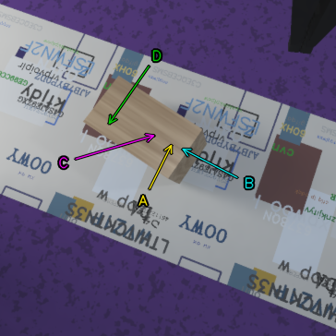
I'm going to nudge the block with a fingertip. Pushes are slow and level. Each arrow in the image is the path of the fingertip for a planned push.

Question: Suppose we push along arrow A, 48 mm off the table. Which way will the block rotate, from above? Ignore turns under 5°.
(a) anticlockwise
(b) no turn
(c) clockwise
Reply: a
